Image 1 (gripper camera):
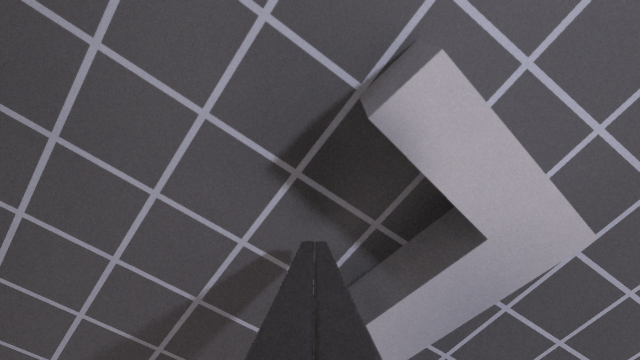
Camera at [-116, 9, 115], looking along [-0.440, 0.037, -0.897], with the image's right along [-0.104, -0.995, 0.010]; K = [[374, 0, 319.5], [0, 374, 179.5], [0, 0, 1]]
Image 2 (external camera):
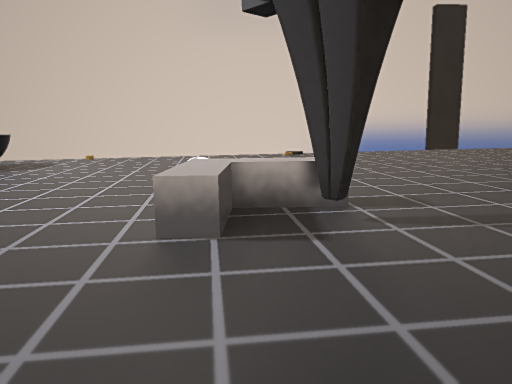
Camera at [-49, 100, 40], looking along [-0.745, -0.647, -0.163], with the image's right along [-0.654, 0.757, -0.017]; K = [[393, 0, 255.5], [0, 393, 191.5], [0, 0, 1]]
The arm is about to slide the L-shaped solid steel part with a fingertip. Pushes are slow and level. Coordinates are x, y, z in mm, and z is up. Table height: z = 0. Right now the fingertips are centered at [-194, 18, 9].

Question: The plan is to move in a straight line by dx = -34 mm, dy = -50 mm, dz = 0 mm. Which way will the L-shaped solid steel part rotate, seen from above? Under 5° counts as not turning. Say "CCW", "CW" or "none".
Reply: CCW

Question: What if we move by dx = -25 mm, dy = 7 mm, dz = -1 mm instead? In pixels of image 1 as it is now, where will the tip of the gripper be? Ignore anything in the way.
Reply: [303, 300]

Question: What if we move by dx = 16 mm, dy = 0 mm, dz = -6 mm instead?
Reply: [308, 198]
